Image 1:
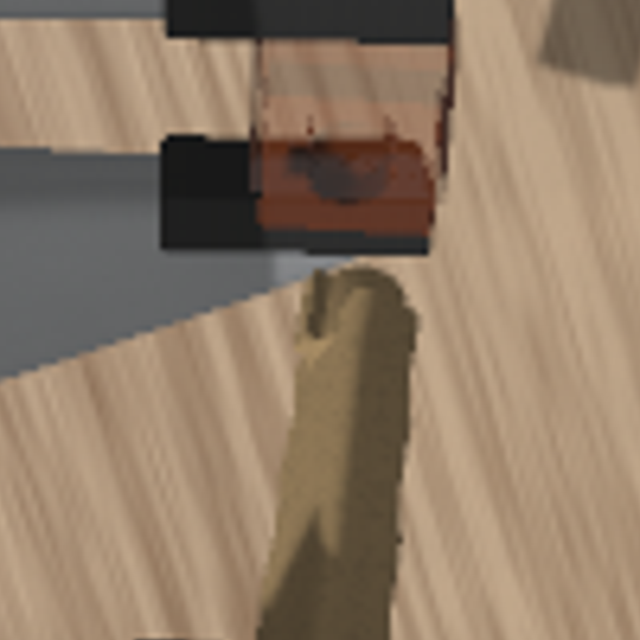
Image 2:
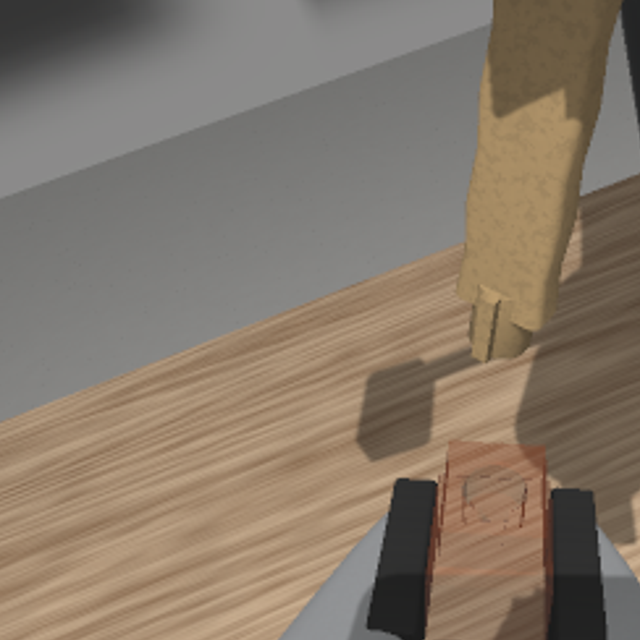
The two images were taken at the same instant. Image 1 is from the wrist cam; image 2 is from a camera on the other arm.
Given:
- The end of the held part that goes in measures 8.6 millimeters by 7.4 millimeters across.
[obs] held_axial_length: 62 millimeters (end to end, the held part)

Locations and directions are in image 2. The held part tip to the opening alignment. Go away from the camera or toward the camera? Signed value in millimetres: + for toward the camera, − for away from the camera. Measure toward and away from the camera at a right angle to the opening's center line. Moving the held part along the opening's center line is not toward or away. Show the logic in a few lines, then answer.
Image 2: tip at [499, 339], opening at [495, 486]
Image 1: tip at [362, 301], opening at [349, 166]
Let g be the gap along the axis, d the offset away from image 2's camera, and s the offset to the right in image 2
s ≈ -0.8 mm
In image 2 it looks 16.9 mm out along the axis: 0.67 g + 0.74 d = 16.9
In image 1 it looks 1.3 mm across the axis (right is positive): 1.0 d - 0.04 s = 1.3
Solving: g = 23.8 mm, d = 1.3 mm
Answer: 1.3

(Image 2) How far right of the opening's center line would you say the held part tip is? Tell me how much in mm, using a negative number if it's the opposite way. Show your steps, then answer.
Tip at [499, 339], opening at [495, 486]
Gap along the axis ≈ 23.9 mm
Pushed straight in, it lands at [490, 478]
Its miss has a component of 5.7 px left
Scale that way ≈ 7.48 px/mm
Offset = 5.7 / 7.48 = 0.8 mm
Answer: -0.8

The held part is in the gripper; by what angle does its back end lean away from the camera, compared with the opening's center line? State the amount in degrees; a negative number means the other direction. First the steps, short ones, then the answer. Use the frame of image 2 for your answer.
Tip at [499, 339]
30 mm back along its center line: [538, 107]
If it were straight, that would be at [515, 97]
The difference has a component of 6.8 px toward the camera
At about 3.93 px/mm, that's 6.8 / 3.93 = 1.7 mm
Its back end leans asin(1.7 / 30) = 3° that way, so its tip points away from the camera
Answer: -3

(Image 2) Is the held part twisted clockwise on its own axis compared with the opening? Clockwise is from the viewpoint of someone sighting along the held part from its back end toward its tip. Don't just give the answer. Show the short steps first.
Across its tip, its midline runs from [472, 326] to [526, 352]
Matched to the opening, that would run from [468, 335] to [530, 342]
So it's rolled about 28° clockwise
Answer: Yes

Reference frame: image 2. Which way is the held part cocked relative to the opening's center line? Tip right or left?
Left
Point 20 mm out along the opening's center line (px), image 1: [346, 282]
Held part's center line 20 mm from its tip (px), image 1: [342, 464]
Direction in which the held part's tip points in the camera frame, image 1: [0.09, -0.55, 0.83]
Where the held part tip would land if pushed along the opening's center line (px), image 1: [364, 160]
